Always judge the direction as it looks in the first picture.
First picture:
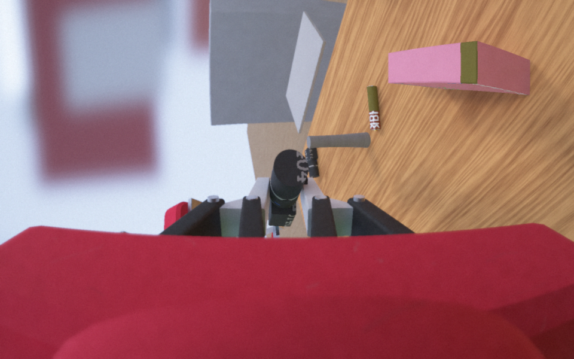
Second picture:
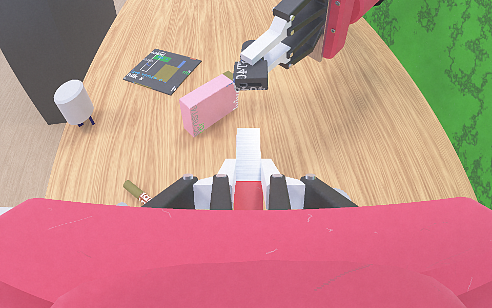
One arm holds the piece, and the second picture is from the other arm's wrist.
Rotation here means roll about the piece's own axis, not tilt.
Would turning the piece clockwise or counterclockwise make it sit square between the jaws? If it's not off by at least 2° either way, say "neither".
neither
